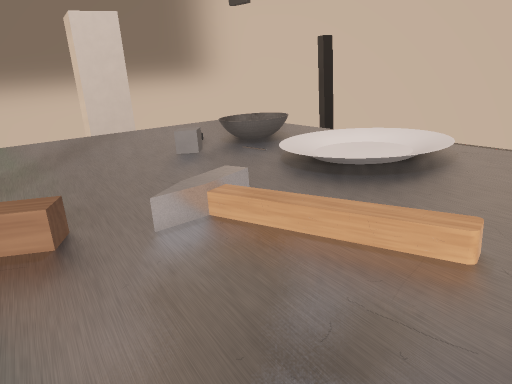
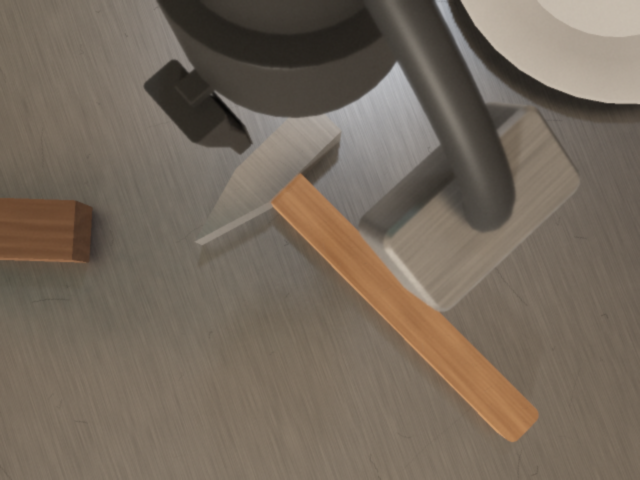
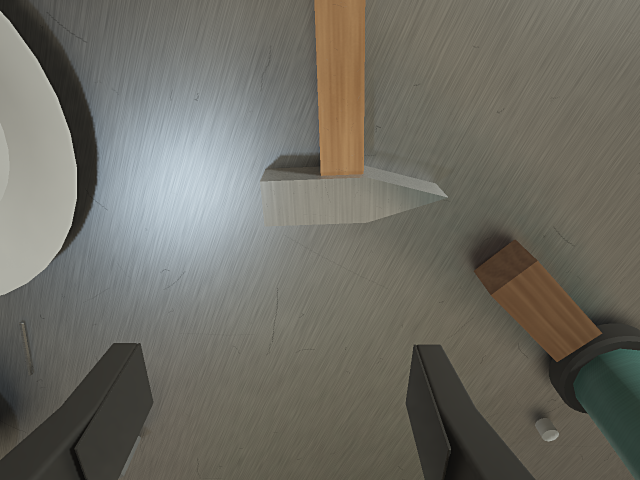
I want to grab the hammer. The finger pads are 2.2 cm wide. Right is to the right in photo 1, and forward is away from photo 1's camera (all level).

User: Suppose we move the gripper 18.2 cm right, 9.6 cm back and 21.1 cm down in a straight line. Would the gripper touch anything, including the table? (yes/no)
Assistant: yes
